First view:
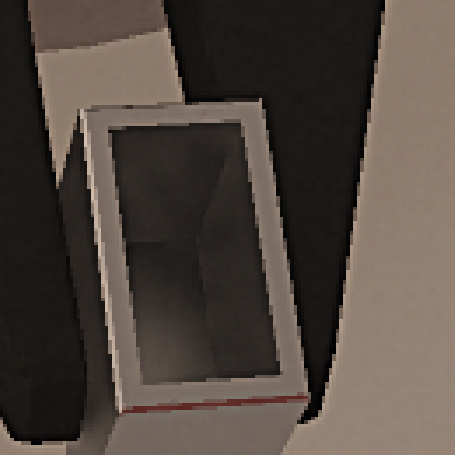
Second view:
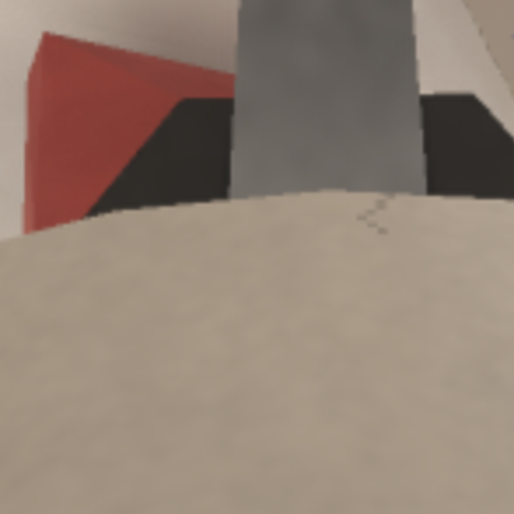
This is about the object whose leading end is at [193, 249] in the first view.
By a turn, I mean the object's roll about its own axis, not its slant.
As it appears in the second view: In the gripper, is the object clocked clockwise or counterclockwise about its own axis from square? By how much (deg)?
0°
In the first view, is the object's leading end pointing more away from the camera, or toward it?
Toward
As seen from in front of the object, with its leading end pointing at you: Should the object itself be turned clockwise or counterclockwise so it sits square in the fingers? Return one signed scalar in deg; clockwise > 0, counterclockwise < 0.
0
